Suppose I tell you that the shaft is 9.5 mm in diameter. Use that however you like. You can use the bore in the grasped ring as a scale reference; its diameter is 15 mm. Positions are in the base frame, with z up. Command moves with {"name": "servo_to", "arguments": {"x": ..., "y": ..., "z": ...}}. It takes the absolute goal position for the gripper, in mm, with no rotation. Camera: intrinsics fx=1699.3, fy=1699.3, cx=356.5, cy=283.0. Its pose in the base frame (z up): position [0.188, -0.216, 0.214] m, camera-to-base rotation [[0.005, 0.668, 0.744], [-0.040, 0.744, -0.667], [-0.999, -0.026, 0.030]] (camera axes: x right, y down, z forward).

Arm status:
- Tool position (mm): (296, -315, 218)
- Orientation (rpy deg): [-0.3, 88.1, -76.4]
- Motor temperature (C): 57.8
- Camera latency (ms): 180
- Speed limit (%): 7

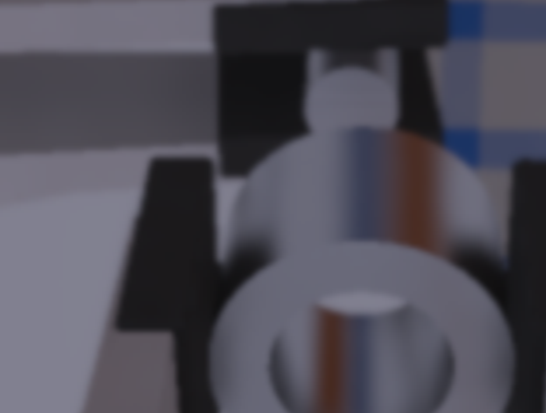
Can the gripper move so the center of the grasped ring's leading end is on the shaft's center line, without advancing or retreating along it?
{"name": "servo_to", "arguments": {"x": 297, "y": -315, "z": 219}}
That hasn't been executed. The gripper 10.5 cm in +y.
{"name": "servo_to", "arguments": {"x": 296, "y": -210, "z": 218}}
